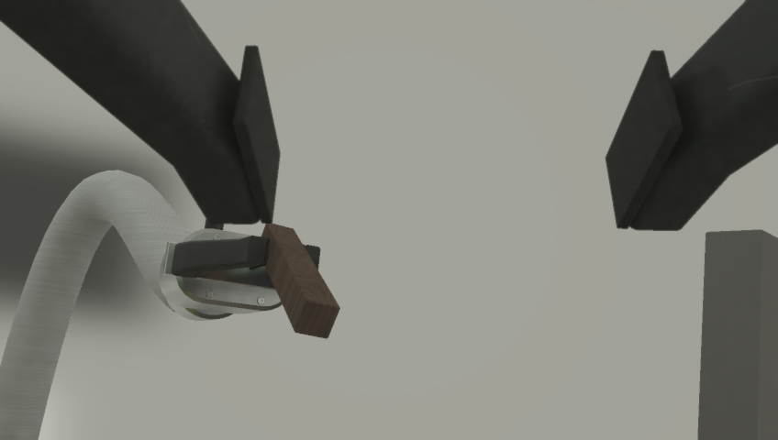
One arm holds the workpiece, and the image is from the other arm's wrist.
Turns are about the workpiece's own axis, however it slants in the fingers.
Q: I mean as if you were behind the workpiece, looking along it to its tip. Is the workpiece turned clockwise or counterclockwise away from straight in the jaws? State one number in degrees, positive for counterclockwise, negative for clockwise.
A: 4

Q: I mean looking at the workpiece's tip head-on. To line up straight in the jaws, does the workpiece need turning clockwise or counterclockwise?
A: Counterclockwise

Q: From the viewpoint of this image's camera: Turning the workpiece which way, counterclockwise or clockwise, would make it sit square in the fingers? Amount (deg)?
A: 4° counterclockwise
